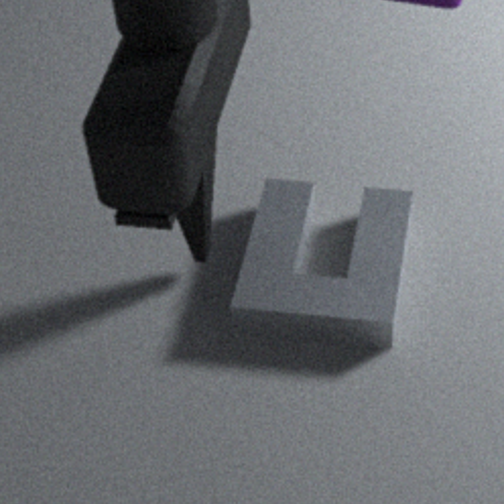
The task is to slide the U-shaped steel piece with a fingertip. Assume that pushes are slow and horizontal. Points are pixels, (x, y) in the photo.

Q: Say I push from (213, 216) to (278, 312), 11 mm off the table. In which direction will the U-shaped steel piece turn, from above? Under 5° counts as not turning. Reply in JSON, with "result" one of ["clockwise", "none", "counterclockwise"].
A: {"result": "counterclockwise"}
